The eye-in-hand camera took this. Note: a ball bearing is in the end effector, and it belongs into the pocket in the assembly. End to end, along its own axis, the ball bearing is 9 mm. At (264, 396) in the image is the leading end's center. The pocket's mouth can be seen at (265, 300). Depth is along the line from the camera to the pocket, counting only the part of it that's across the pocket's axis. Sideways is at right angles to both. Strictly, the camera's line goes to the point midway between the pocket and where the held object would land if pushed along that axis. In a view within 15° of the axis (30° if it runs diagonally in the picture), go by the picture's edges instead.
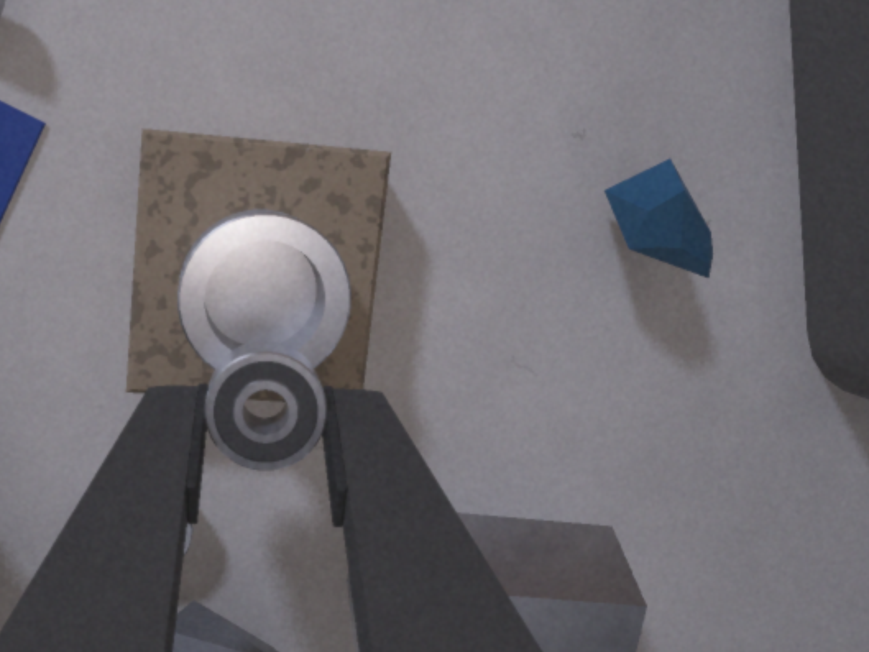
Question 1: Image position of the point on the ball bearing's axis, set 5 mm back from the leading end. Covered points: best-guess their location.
(265, 405)
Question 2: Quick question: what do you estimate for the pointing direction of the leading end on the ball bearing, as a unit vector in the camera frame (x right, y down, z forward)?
[0.00, -0.12, 0.99]
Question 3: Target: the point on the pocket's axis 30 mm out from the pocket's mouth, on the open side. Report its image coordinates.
(289, 348)
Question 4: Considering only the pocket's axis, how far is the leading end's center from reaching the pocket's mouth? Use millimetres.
Unclear when looking along the axis: about 0 to 6 mm. A side view would help.
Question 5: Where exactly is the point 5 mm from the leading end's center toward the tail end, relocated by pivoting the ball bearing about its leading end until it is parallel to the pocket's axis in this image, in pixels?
(267, 406)
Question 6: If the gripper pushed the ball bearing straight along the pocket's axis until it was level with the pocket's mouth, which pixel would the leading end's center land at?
(264, 394)
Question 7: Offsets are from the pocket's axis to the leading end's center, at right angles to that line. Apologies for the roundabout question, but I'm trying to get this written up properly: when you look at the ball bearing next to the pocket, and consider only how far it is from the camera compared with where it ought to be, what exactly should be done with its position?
Move it closer to the camera
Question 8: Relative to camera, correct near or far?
Near
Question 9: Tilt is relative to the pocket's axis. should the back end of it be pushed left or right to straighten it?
right
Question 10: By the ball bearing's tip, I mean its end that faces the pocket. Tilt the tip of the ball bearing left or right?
Left
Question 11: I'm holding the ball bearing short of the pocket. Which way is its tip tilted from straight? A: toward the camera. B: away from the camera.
B
